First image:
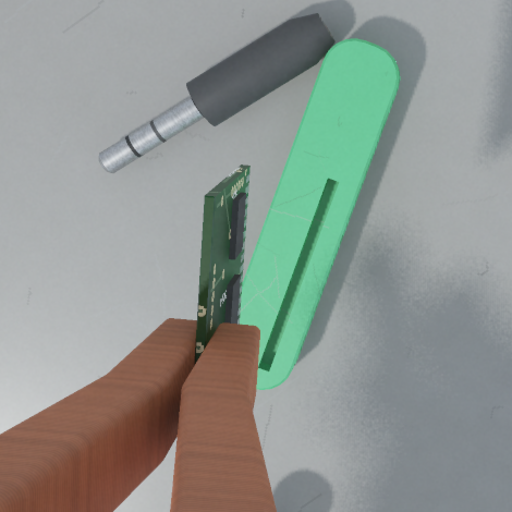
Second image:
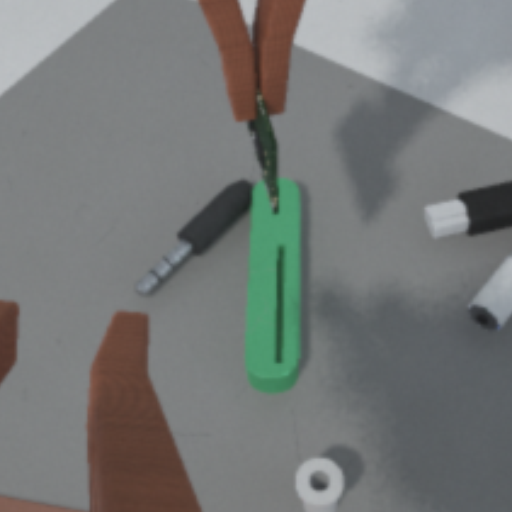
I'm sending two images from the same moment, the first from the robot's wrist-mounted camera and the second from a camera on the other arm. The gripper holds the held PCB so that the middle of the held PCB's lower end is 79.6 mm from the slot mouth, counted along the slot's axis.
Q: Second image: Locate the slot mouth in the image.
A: [280, 301]
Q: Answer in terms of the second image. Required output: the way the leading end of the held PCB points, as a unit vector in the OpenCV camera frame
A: [0.03, 0.55, 0.83]
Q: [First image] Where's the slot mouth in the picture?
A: [298, 275]
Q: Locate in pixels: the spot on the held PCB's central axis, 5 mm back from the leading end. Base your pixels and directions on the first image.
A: [231, 314]
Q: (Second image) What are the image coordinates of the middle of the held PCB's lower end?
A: [256, 149]
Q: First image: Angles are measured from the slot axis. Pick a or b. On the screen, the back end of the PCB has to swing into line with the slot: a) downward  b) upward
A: b
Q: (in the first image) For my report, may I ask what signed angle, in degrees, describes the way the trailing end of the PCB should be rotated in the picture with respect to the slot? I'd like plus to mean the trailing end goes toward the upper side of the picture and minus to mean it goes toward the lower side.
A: +4.3°
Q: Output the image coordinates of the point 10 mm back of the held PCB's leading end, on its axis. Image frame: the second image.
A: [255, 129]
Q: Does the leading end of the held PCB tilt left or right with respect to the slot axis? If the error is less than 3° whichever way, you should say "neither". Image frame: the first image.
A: neither
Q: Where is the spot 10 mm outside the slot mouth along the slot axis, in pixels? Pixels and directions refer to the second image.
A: [278, 286]
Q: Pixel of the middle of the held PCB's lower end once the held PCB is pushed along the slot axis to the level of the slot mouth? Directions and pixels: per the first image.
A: [293, 245]
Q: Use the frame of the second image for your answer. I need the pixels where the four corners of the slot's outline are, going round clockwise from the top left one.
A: [277, 244], [285, 244], [283, 362], [274, 362]
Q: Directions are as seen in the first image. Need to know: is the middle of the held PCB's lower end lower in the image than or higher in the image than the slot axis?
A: higher
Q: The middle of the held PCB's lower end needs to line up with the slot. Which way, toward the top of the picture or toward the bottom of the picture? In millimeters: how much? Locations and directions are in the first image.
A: down, 7.9 mm
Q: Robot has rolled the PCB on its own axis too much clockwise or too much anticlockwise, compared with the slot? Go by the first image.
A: anticlockwise
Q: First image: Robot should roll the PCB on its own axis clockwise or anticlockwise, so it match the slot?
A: clockwise
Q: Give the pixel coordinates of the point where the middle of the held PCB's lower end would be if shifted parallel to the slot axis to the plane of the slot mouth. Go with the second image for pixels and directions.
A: [270, 285]
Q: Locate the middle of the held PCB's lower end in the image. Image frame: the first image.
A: [236, 306]
